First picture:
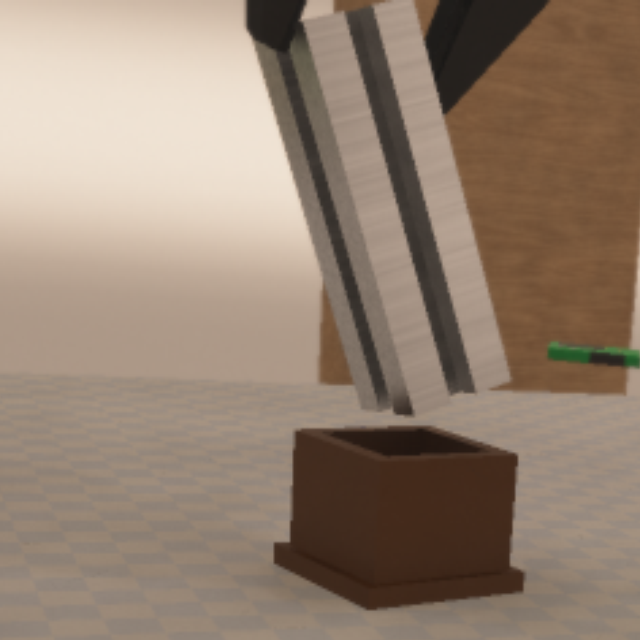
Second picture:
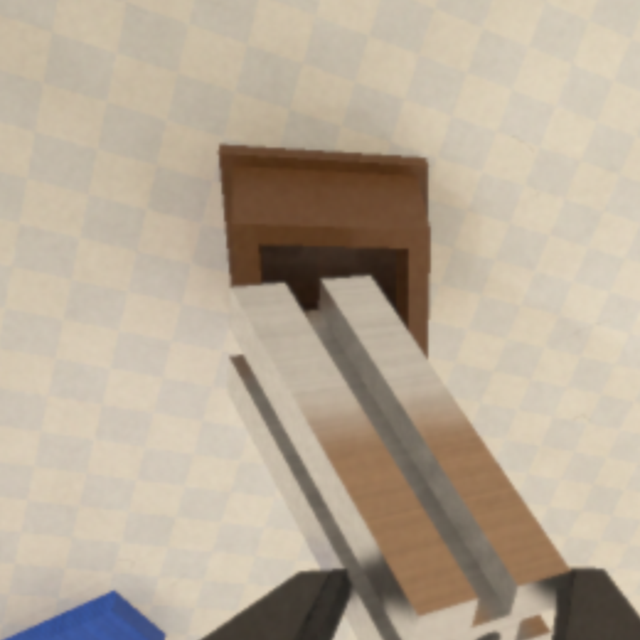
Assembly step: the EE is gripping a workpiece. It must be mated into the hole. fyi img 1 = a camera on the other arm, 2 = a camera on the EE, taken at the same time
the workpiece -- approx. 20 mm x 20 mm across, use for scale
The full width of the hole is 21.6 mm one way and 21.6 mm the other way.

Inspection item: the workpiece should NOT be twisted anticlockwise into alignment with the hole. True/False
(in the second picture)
False
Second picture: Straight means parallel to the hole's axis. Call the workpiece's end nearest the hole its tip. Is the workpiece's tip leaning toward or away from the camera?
It's leaning toward the camera.
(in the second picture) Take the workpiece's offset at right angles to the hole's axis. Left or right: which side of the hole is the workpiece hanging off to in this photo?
left
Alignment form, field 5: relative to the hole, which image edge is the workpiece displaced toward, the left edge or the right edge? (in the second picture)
Left edge
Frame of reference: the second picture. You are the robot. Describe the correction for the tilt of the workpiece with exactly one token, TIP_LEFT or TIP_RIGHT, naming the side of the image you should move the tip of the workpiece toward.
TIP_RIGHT
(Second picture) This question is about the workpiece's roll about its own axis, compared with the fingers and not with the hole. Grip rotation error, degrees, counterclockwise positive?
-17°
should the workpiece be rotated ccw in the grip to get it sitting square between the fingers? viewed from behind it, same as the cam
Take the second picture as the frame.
yes
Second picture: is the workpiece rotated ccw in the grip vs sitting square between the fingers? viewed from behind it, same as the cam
no
